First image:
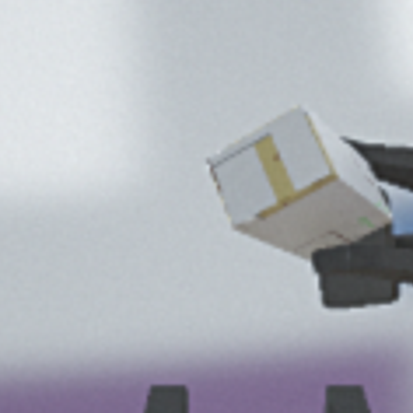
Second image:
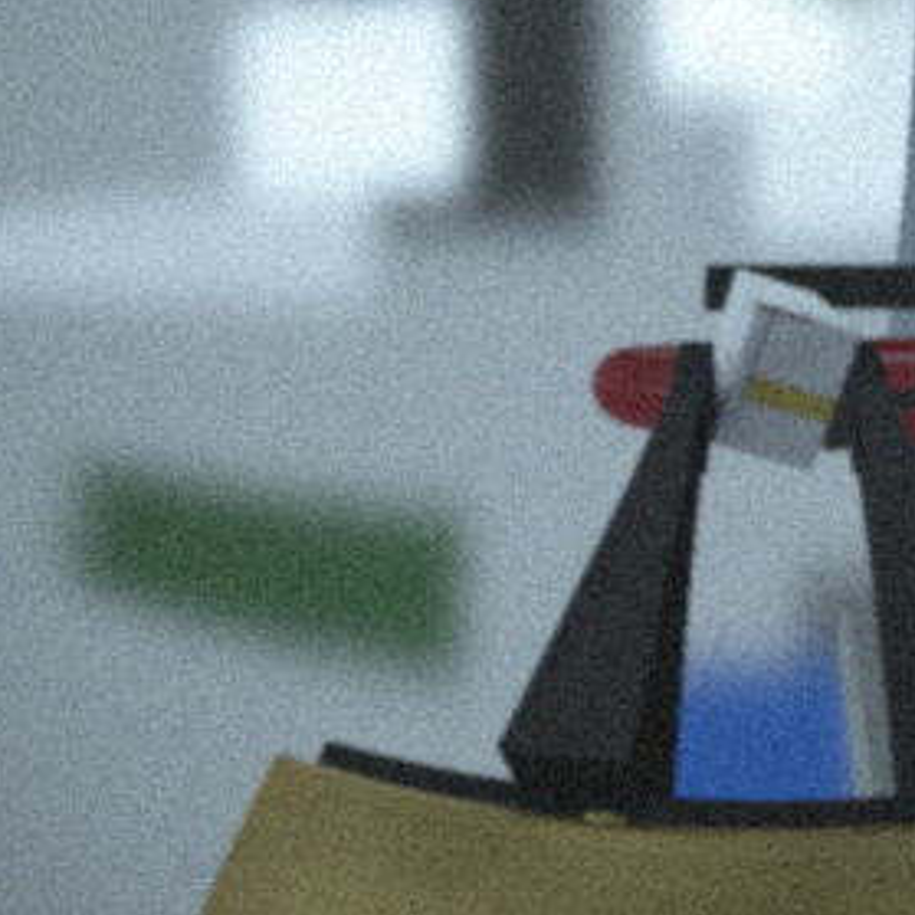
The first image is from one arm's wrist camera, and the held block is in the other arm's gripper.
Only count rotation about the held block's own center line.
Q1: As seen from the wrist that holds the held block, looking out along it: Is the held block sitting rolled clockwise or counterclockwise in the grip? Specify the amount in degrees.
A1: Clockwise, 19 deg

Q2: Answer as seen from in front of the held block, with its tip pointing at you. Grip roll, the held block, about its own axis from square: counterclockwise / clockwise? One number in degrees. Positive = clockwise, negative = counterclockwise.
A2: -19
